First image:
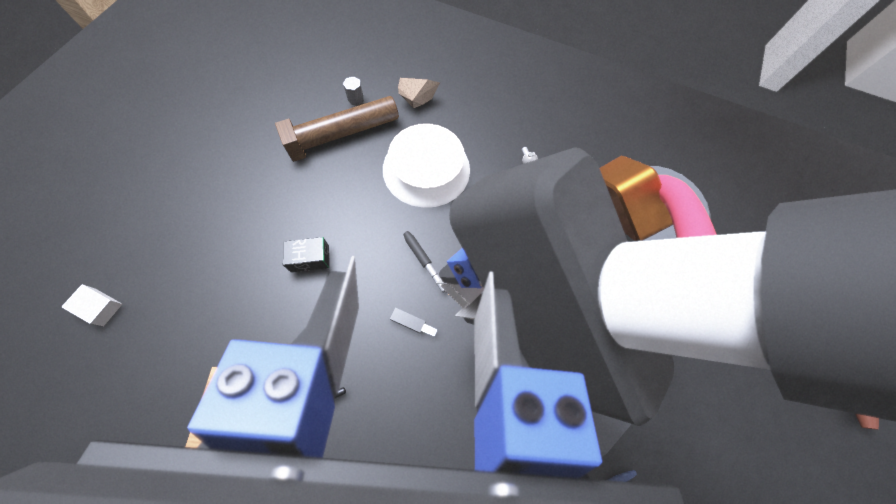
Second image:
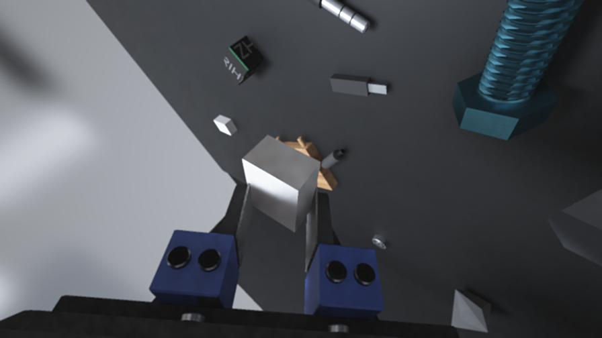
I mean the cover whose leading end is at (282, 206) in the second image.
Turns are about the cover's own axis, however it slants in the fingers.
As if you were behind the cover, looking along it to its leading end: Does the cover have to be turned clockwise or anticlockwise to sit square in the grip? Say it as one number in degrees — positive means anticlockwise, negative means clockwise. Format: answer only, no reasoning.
30
